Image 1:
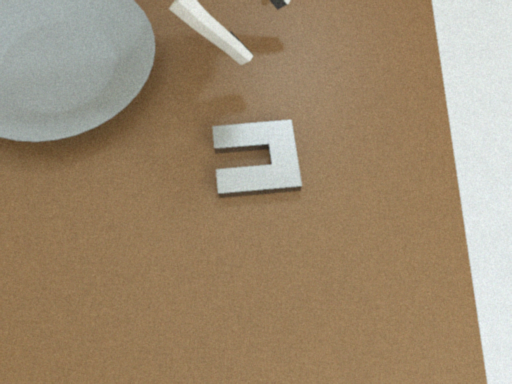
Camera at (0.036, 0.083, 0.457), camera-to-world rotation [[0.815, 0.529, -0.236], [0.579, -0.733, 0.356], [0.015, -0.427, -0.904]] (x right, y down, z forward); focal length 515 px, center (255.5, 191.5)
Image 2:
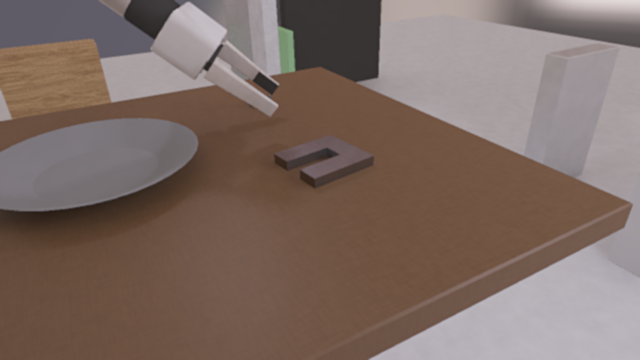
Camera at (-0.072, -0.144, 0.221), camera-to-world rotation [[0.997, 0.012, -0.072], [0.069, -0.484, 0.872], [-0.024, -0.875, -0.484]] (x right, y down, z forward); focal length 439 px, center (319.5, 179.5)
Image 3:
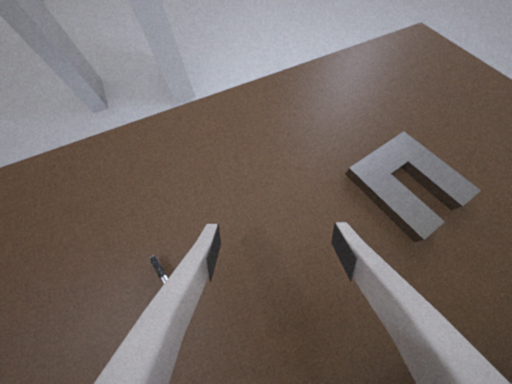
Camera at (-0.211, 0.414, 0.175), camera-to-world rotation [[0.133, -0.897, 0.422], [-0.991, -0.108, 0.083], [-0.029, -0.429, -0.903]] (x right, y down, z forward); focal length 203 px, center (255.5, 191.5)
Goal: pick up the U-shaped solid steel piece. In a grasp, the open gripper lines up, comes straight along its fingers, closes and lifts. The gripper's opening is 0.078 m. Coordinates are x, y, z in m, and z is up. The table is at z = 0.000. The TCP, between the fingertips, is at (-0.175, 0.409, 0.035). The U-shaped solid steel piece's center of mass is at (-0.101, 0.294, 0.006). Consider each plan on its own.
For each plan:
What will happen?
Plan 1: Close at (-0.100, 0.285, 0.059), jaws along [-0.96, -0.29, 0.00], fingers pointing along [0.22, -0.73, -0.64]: The fingers miss it, and close on air.
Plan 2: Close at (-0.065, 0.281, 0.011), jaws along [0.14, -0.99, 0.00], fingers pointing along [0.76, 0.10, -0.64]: A finger hits the U-shaped solid steel piece on the way in.
